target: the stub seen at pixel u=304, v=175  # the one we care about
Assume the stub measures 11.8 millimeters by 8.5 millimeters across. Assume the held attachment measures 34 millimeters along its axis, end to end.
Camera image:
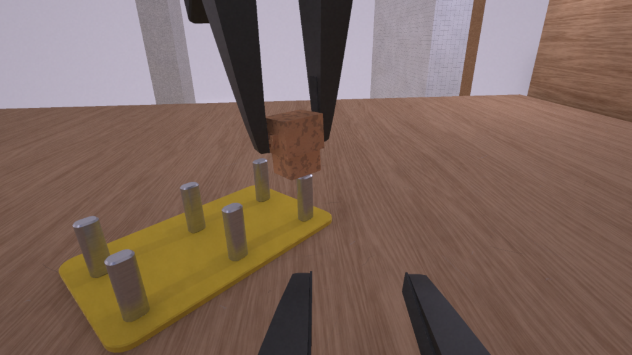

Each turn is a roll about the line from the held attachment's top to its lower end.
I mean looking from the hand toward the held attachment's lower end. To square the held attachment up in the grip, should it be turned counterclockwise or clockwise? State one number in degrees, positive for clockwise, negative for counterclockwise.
12

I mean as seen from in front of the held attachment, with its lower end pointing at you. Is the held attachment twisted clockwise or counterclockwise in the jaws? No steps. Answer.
Clockwise
